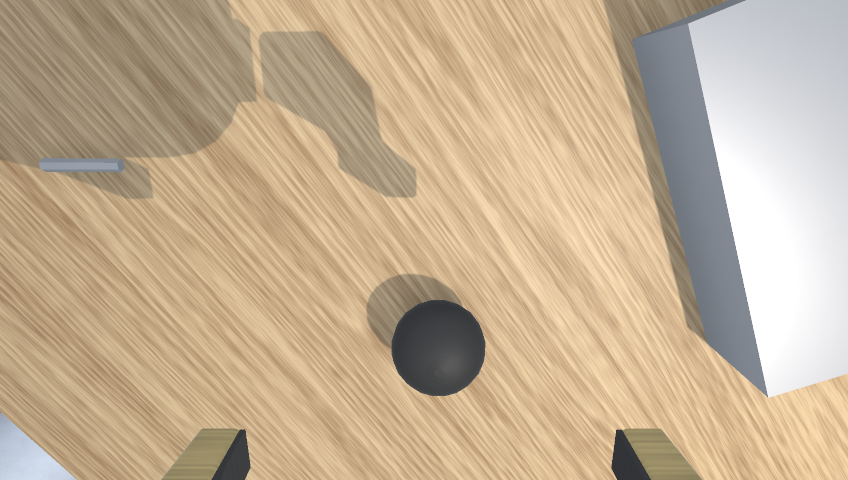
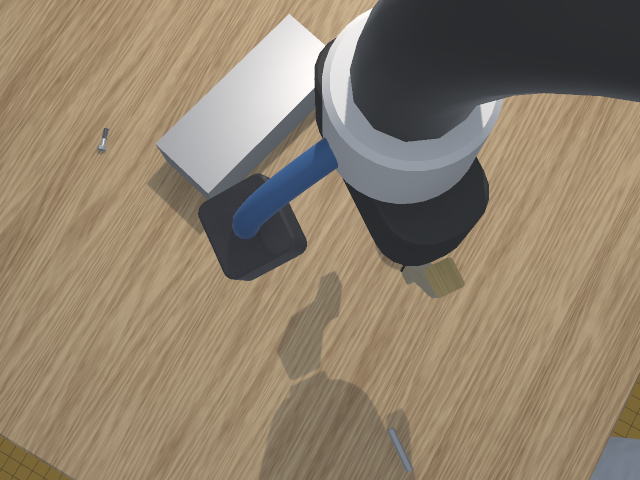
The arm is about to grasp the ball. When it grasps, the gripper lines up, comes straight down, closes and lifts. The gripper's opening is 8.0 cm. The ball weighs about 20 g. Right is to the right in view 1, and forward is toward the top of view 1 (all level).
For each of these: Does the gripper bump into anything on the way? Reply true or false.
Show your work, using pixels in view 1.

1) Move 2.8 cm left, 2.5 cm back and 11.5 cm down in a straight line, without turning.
Path of the gripper's tip: [430, 448] to [369, 317]
Height above the table: 11.5 cm to 0.1 cm
After 8.9 cm, a finger hits the ball at [477, 346].
Answer: true
